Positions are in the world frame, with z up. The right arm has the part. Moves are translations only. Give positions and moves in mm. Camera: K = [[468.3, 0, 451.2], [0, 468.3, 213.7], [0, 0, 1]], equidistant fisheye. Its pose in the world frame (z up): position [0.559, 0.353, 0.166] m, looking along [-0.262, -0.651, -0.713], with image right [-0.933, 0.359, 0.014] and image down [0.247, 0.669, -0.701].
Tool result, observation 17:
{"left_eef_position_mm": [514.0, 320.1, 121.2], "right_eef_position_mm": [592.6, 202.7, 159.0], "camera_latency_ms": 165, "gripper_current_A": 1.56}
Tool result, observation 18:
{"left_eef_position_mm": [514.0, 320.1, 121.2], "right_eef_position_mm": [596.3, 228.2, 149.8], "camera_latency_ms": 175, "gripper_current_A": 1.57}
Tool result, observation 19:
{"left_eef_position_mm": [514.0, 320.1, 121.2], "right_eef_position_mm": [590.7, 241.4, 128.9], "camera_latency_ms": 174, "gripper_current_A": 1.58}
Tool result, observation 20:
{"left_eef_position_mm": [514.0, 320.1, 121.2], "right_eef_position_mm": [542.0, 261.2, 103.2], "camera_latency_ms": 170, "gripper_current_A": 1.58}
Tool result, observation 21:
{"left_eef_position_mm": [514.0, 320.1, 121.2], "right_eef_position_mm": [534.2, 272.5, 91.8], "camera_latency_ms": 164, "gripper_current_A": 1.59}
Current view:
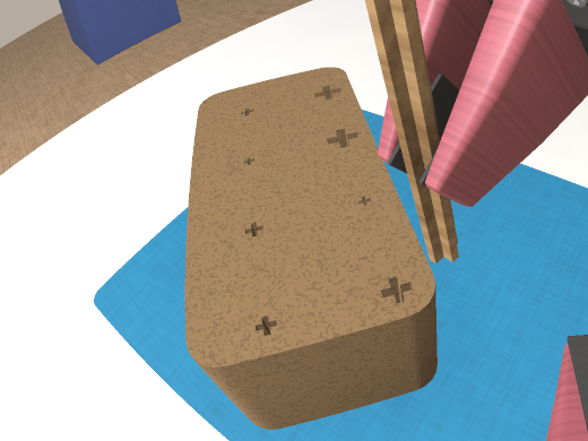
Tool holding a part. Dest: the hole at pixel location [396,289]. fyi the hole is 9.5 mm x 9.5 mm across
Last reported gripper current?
1.59 A

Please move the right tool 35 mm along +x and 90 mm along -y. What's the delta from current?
[35.0, -90.0, 0.0]

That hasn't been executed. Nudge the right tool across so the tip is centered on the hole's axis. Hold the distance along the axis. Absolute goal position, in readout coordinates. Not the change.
[549.4, 273.6, 91.8]
